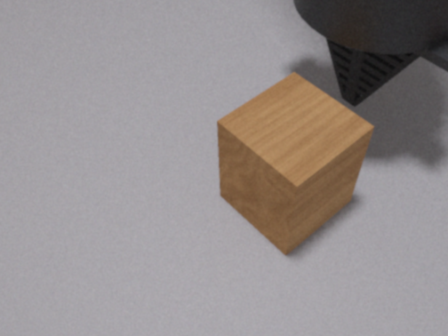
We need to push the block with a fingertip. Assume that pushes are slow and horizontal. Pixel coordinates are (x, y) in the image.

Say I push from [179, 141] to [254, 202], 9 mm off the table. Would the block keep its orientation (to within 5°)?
No
